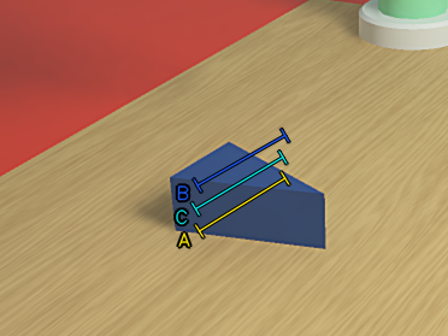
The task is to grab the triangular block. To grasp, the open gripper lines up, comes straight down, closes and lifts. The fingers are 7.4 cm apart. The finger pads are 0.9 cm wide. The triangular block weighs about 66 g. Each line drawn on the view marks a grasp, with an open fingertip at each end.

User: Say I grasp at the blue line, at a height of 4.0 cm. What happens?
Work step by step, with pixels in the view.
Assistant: Open fingertips: [197, 185] and [285, 135]
Way in: clear.
Between the pads: nothing. They close 0.6 cm short of it.
Answer: The fingers miss it, and close on air.
